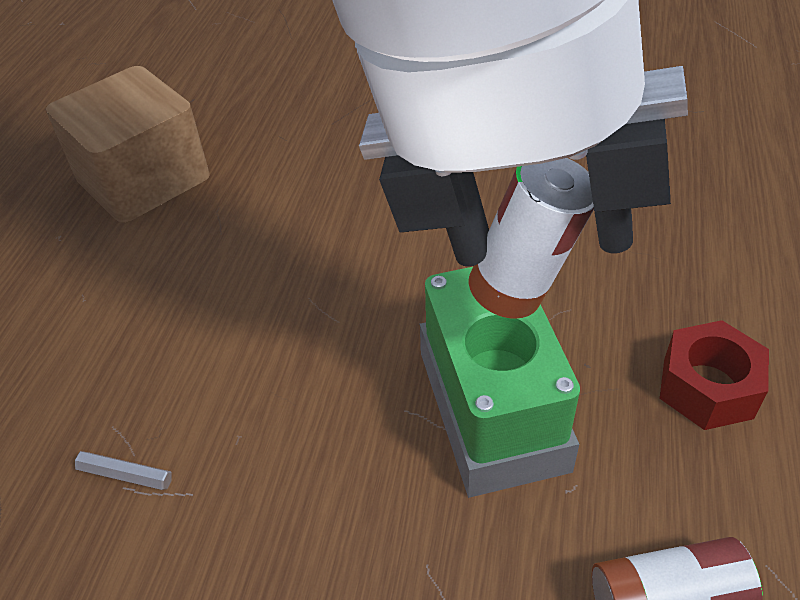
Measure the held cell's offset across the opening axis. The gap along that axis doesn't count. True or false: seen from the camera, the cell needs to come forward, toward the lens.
False
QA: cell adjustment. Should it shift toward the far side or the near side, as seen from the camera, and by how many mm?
Far side, 6.0 mm
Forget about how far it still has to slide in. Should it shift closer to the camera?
No
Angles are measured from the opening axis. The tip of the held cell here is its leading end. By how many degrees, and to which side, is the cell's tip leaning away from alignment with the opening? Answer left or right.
15 degrees, left
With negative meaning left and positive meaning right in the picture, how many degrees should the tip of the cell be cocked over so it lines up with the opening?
15°
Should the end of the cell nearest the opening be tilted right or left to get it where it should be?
right
